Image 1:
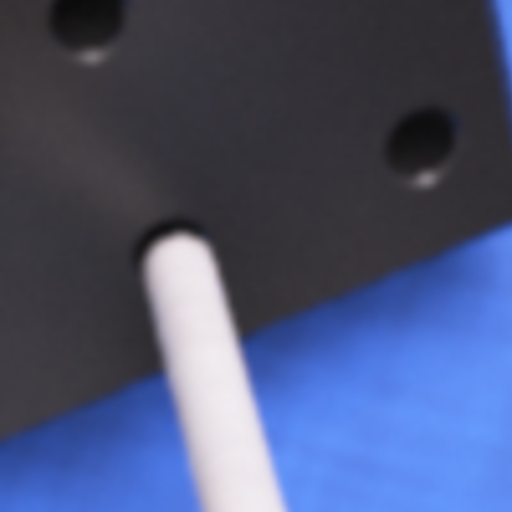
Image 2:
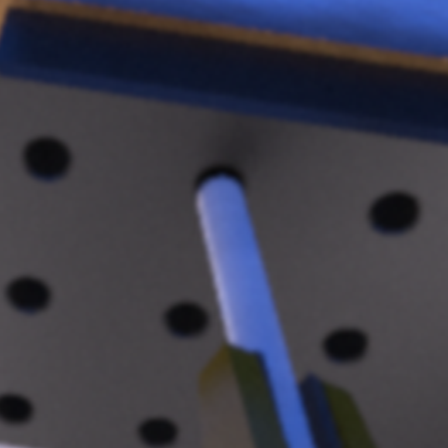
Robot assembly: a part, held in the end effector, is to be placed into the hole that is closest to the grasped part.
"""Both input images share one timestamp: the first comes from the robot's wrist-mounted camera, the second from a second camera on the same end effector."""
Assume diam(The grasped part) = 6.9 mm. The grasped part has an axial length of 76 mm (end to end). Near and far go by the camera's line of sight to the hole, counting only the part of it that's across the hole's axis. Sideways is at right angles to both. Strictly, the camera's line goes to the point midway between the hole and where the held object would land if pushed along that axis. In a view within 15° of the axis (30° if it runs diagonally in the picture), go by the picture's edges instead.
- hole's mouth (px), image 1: [170, 255]
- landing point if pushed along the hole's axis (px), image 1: [170, 254]
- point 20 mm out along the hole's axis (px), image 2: [218, 258]
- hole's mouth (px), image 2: [220, 186]
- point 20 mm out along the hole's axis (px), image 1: [224, 344]
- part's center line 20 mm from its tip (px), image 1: [205, 372]
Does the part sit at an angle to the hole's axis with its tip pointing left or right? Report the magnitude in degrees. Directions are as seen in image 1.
9 deg right
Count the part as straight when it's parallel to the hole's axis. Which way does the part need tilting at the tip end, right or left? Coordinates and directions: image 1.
Left
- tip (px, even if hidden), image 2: [219, 195]
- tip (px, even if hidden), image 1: [177, 264]
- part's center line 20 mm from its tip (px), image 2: [237, 267]
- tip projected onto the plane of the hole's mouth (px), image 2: [219, 187]
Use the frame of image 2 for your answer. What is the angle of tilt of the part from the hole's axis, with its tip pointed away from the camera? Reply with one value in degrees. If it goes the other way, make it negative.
0
